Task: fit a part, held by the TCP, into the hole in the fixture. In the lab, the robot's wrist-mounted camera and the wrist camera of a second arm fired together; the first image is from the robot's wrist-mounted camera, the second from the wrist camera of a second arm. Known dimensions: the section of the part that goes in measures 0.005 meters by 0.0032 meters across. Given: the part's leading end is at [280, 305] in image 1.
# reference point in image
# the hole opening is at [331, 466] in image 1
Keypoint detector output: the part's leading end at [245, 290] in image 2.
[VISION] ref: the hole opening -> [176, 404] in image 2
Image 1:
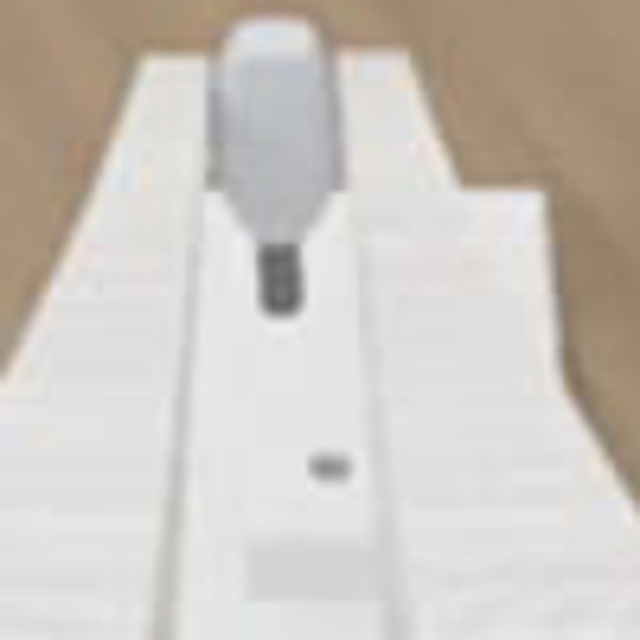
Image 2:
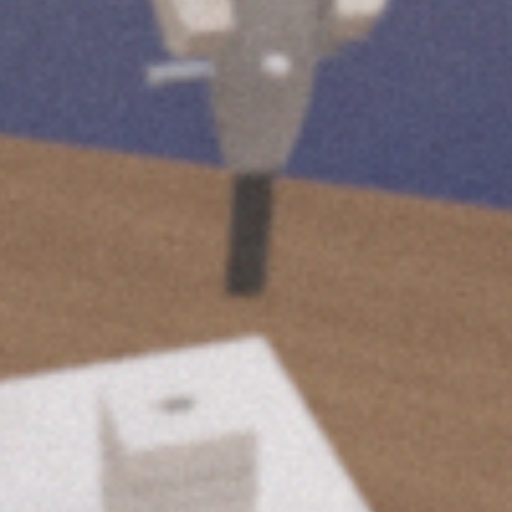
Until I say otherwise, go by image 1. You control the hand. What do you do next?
Tilt the part's back end 3° right, pivoting on its leading end. Move the part 7 mm right and 8 mm towards the camera. Then slide it straight in.
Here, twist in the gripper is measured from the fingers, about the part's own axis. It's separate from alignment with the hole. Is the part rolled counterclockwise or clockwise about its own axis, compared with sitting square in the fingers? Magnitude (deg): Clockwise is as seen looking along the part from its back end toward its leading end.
Unclear from this view: probably between 23° clockwise and 12° counterclockwise. A closer look or another angle would help.
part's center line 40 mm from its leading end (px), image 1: [274, 82]
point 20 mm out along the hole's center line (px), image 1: [343, 385]
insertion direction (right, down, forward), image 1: [-0.03, 0.63, 0.77]
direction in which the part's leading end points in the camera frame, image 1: [0.02, 0.63, 0.77]
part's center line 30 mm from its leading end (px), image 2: [264, 40]
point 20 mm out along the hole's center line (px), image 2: [174, 264]
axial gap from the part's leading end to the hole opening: 20 mm
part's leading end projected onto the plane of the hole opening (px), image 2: [243, 434]
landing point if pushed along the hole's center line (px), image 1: [273, 392]
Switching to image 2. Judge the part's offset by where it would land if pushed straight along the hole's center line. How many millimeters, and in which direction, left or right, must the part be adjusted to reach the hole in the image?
8 mm, left
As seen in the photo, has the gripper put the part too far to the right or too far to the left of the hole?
It has put it too far to the right.
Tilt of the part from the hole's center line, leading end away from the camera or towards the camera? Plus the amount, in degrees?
towards, 1°
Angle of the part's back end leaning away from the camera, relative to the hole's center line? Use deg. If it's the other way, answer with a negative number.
+1
